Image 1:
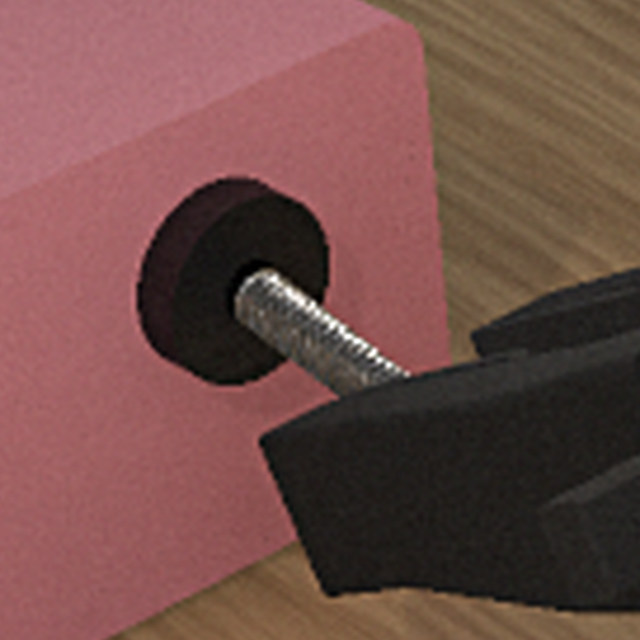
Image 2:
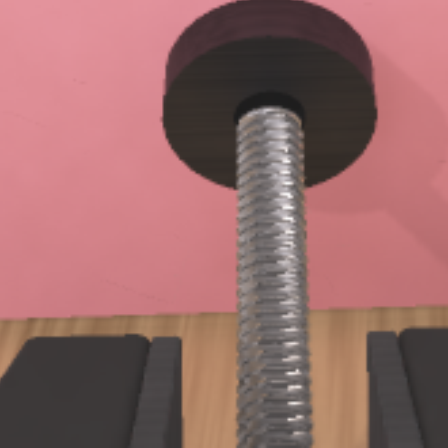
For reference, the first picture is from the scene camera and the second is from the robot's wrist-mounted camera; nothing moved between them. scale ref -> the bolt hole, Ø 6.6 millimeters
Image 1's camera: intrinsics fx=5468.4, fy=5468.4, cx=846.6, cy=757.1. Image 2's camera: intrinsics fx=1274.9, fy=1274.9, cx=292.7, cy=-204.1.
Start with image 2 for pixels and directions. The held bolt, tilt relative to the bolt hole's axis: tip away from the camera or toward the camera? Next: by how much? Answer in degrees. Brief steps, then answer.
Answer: If it were straight, the held bolt would be seen about 45° from end-on
It's seen about 56° from end-on
Its tail end leans 56 - 45 = 11° away from the camera, so its tip points toward the camera
So: 11 degrees toward

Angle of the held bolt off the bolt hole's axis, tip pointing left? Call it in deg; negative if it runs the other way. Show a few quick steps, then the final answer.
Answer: Tip at [270, 123]
20 mm back along its center line: [273, 341]
If it were straight, that would be at [272, 313]
The difference has a component of 0.3 px right
At about 12.85 px/mm, that's 0.3 / 12.85 = 0.0 mm
Its tail end leans asin(0.0 / 20) = 0° that way
So: 0

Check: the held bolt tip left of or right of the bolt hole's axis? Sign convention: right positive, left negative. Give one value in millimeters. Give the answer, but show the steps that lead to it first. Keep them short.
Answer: Tip at [270, 123], bolt hole at [269, 118]
Gap along the axis ≈ 0.7 mm
Pushed straight in, it lands at [269, 118]
Its miss has a component of 0.0 px left
Scale that way ≈ 11.01 px/mm
Offset = 0.0 / 11.01 = 0.0 mm
So: 0.0
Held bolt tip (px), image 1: [256, 294]
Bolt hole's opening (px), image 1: [251, 291]
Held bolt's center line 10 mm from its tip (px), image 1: [323, 346]
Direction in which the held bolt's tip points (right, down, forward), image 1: [-0.69, -0.54, 0.48]
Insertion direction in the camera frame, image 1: [-0.70, -0.39, 0.60]
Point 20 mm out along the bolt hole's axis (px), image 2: [272, 305]
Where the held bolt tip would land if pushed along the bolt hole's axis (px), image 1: [251, 291]
